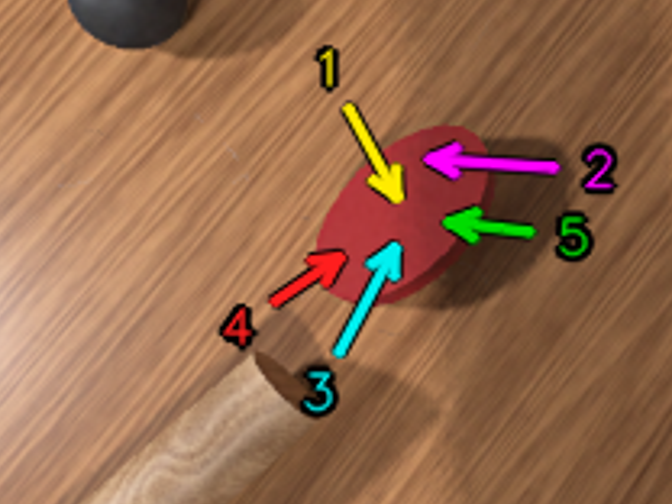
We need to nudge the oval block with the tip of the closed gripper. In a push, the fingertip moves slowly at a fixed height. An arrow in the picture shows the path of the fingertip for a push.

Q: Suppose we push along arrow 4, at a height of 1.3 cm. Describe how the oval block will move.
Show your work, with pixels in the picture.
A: The push goes from (274, 301) to (340, 257).
In the picture, it goes mostly right.
The center of mass is at (408, 216). Projected to the push's height, it's at (405, 213).
The push's line passes through the center of mass.
Pushing right, through the center of mass, slides it with almost no turn.
Answer: It slides along with almost no turn.
